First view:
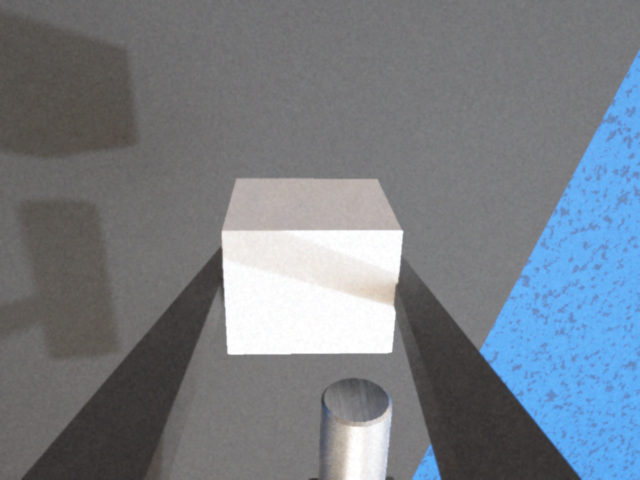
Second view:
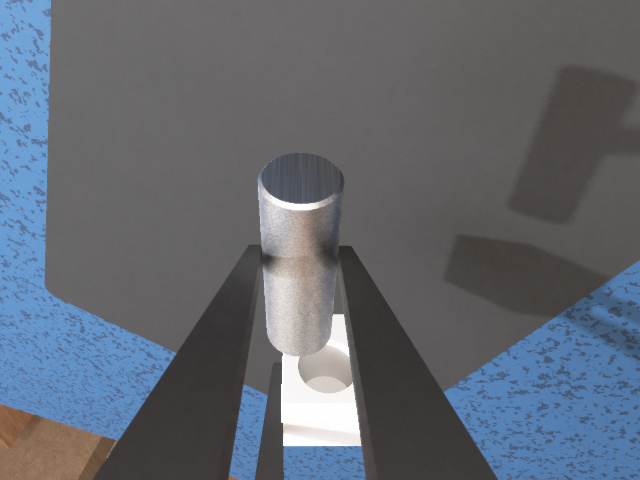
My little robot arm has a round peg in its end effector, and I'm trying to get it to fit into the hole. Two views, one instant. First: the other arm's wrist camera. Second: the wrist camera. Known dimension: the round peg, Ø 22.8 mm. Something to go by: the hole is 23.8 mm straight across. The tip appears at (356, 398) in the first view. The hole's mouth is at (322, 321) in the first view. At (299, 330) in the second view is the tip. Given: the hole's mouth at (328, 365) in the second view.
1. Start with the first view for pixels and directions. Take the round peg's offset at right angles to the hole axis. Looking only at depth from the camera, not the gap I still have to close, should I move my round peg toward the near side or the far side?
Toward the far side.
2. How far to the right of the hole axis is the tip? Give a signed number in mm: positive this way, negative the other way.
11.7
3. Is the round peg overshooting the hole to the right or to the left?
right
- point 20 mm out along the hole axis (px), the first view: (320, 374)
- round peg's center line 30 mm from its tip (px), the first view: (352, 468)
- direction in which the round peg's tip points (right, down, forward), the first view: [0.02, -0.92, -0.40]
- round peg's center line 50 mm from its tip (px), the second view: (300, 231)
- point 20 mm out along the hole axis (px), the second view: (330, 337)
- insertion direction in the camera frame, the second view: [-0.03, 0.70, 0.72]
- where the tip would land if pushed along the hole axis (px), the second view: (298, 370)
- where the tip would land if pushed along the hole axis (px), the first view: (361, 324)
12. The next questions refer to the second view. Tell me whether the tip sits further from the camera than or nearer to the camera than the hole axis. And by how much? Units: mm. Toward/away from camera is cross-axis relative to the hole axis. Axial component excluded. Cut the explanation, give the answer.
nearer, 2.8 mm
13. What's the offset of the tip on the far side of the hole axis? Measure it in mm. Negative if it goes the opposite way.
-2.8
